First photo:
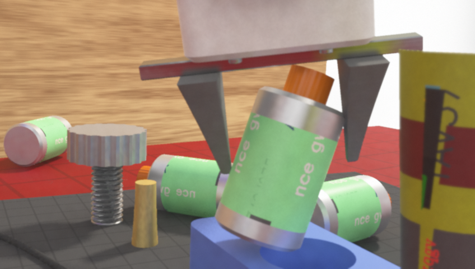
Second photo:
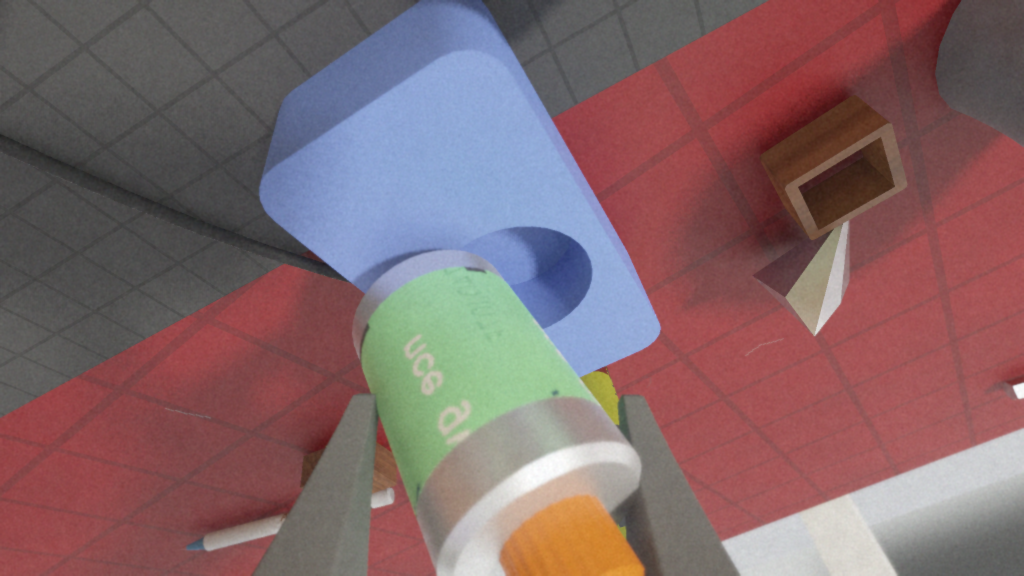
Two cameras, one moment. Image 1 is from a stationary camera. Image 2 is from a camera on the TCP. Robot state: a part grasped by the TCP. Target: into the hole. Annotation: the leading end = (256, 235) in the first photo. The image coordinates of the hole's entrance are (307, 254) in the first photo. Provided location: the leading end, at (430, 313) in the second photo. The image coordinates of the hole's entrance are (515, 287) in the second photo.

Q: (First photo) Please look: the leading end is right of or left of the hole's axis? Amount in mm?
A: 21.8 mm left
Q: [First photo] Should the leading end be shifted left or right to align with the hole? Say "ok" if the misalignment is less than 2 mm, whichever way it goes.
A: Right
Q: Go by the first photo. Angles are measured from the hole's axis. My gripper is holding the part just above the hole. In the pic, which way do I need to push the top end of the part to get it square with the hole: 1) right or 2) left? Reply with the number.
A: 2
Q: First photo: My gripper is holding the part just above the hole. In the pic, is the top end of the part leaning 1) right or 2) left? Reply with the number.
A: 1
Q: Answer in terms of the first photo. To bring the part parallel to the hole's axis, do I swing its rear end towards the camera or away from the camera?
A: Towards
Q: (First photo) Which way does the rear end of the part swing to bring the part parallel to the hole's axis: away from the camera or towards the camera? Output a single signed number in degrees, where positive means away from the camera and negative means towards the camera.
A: -9
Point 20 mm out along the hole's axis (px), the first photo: (310, 207)
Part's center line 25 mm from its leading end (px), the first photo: (275, 178)
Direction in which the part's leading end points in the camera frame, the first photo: [-0.33, 0.94, 0.04]
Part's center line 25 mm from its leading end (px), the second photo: (470, 385)
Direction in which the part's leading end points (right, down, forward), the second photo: [-0.43, -0.57, 0.70]
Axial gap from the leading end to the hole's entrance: 6.6 mm
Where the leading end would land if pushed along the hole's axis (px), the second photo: (428, 293)
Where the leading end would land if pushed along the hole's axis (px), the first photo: (255, 250)
